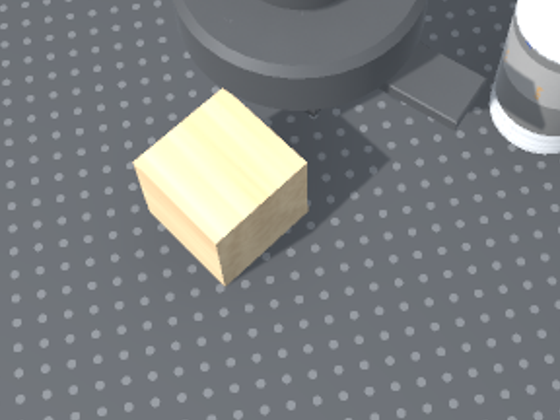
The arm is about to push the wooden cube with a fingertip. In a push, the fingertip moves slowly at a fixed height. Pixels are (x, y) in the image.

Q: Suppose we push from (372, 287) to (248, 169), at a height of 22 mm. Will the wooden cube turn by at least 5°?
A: Yes.
